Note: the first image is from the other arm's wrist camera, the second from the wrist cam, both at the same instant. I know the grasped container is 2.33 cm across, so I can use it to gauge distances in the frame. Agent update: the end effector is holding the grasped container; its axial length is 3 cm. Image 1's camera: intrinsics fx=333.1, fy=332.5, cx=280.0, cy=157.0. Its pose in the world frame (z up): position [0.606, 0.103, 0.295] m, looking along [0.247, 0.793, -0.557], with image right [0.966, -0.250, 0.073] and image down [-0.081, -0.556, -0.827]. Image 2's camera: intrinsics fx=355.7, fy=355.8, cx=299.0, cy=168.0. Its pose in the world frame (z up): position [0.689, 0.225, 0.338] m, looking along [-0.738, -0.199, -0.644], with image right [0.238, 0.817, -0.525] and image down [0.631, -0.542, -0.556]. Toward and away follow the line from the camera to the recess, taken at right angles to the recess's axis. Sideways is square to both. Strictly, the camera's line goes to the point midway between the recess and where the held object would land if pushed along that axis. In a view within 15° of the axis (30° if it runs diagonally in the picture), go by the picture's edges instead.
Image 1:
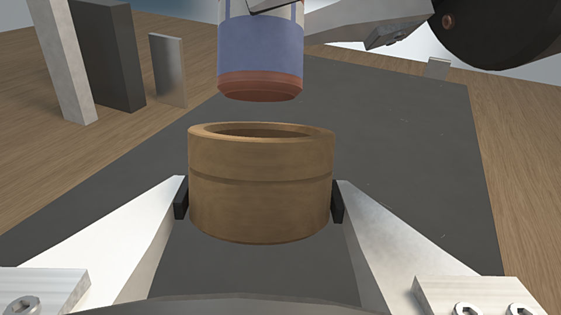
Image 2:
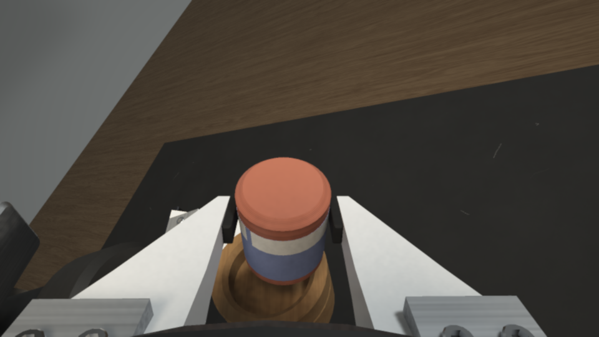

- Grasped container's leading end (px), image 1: (259,96)
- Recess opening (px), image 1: (262,129)
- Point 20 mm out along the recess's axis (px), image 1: (264,49)
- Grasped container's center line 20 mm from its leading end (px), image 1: (261,23)
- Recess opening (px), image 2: (267,269)
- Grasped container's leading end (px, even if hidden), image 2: (284,251)
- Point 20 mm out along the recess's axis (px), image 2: (251,235)
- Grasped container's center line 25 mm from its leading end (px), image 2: (283,198)
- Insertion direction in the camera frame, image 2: [0.17, 0.67, 0.72]
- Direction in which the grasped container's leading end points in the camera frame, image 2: [-0.02, 0.70, 0.72]
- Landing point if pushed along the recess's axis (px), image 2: (289,264)
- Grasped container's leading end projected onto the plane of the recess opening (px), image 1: (259,125)

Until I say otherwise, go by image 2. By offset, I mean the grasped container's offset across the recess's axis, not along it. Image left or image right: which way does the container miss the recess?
Image right

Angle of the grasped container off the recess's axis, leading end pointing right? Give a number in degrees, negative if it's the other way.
-10

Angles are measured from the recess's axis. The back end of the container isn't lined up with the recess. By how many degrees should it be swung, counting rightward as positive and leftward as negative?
-10°
